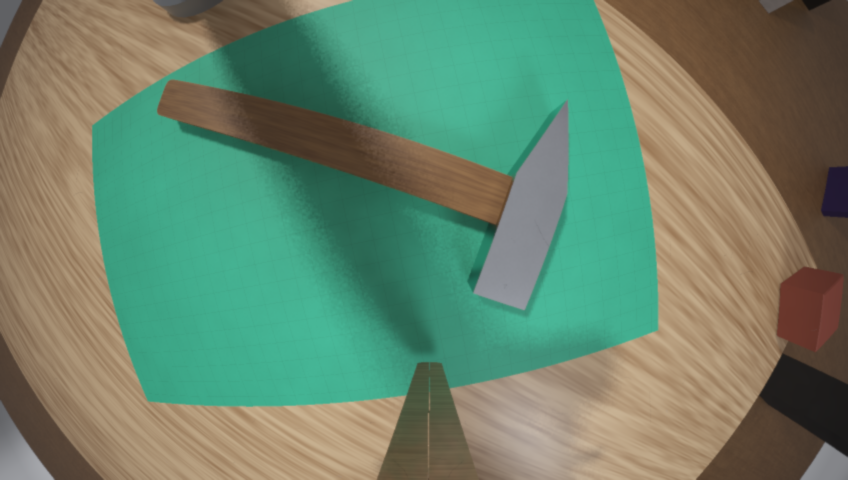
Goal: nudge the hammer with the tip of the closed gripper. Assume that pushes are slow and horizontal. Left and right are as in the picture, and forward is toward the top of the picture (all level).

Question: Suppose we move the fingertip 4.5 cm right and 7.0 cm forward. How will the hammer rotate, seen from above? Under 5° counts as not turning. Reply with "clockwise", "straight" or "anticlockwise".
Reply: anticlockwise

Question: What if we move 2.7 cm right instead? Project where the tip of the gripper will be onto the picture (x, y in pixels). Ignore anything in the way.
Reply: (484, 364)

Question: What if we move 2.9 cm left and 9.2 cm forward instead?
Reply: (367, 173)
